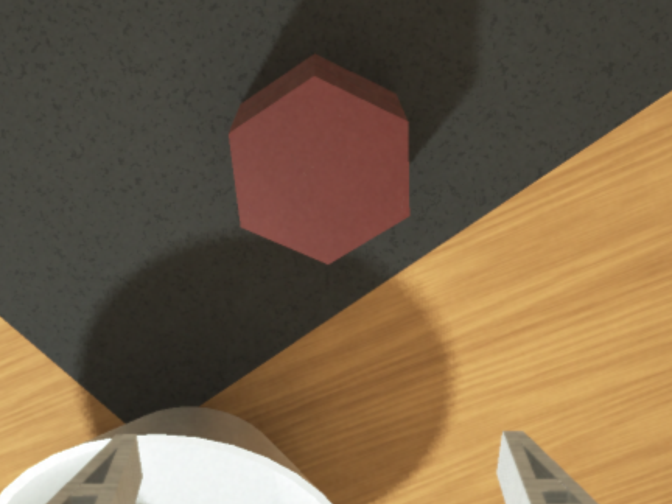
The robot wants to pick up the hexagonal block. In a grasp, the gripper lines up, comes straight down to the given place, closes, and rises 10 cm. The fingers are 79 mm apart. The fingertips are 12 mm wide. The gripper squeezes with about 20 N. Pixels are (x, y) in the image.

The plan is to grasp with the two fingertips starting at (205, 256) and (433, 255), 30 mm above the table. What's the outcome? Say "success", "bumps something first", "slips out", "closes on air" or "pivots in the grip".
slips out
